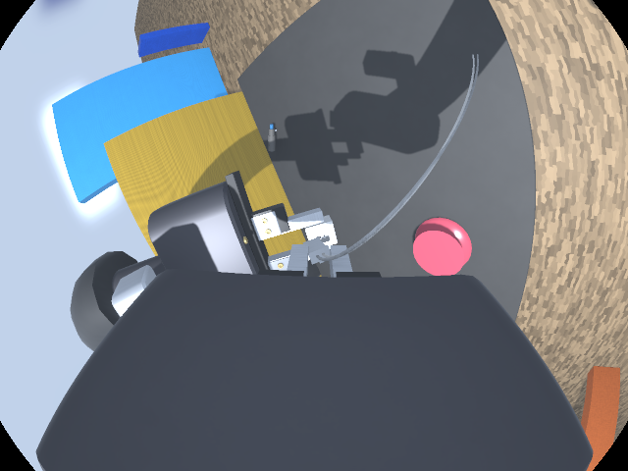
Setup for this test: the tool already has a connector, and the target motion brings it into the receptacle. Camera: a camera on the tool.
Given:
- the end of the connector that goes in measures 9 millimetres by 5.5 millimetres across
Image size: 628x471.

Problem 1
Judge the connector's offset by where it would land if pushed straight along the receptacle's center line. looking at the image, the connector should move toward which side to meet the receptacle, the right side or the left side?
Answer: the right side
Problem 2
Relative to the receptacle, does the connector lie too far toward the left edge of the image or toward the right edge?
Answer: It lies too far toward the left edge.
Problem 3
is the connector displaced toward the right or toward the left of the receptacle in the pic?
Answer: toward the left
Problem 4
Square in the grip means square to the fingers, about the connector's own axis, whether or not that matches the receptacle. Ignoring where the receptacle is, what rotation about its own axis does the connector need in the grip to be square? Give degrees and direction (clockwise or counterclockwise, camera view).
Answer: 19° clockwise
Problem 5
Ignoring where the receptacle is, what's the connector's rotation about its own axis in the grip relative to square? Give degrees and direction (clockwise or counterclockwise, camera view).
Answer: 19° counterclockwise
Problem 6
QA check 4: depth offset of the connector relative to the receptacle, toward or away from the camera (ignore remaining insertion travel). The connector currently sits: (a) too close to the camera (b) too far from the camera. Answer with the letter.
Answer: a
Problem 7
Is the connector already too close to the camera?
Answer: Yes
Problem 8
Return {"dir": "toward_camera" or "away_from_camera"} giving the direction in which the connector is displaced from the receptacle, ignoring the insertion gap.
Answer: {"dir": "toward_camera"}
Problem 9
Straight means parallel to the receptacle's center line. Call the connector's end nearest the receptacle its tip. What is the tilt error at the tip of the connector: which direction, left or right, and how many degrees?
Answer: Left, 9°
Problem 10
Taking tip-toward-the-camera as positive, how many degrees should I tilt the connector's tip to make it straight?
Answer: 7 degrees
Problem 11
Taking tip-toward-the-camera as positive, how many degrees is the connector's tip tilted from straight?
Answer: -7 degrees
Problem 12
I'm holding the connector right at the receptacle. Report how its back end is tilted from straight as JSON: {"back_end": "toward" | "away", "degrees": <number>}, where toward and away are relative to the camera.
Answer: {"back_end": "toward", "degrees": 7}
